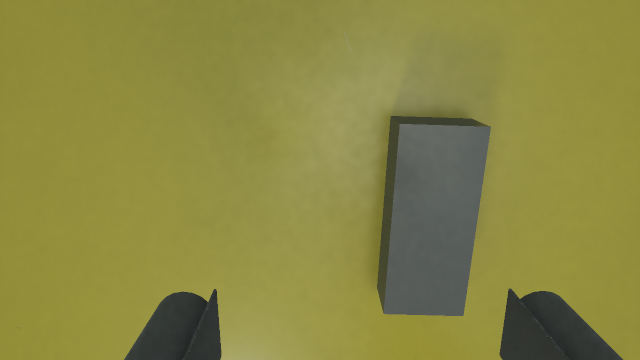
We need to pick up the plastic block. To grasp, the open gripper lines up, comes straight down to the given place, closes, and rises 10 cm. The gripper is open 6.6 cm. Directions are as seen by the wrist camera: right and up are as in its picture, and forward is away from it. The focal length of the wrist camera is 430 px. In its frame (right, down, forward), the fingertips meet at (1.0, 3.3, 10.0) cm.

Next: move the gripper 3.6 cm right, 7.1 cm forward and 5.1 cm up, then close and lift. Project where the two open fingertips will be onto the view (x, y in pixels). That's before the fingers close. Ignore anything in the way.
(350, 133) and (516, 133)

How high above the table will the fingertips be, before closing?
0.9 cm

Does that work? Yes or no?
Yes
